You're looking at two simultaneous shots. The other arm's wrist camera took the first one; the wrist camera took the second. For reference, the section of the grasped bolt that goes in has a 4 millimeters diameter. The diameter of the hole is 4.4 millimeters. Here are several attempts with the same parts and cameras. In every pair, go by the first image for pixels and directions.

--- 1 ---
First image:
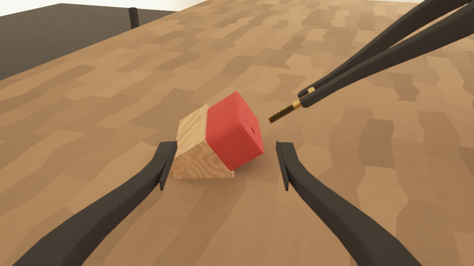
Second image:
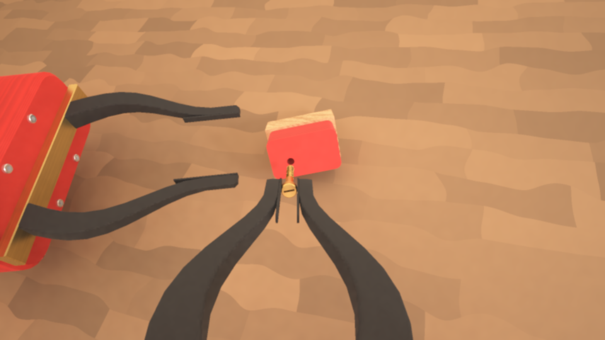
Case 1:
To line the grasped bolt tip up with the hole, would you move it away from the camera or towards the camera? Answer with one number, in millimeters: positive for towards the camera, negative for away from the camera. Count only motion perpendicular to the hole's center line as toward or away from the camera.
0.0
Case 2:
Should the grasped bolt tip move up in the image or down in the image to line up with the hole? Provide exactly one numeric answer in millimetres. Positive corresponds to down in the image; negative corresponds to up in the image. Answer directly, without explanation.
0.0
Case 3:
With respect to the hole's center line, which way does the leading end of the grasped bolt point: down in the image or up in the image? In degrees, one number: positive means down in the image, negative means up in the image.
0.0
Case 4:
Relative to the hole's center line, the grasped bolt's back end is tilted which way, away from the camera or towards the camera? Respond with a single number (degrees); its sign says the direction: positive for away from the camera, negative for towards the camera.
0.0
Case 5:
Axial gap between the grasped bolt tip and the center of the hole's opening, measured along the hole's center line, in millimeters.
10.2 mm

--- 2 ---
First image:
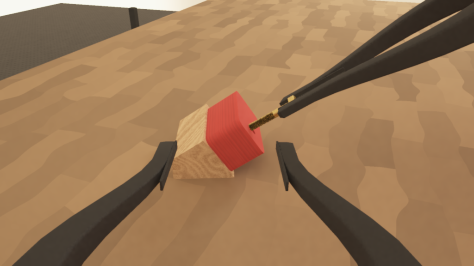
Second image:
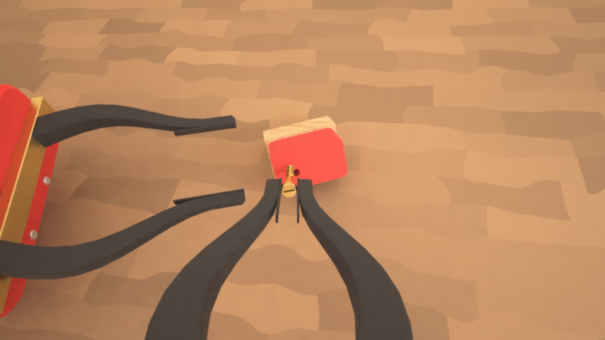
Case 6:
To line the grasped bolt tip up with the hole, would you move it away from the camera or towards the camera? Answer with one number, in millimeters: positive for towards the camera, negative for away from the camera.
-4.0
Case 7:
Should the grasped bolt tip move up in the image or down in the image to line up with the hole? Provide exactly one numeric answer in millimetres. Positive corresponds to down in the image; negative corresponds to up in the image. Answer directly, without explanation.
+2.1
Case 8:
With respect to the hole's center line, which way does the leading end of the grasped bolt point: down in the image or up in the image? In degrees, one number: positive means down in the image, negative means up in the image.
-1.8
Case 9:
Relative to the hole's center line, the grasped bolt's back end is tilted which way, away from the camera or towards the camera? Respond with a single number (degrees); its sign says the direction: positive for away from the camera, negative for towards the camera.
-7.9
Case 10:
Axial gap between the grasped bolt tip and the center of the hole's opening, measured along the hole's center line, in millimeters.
0.4 mm
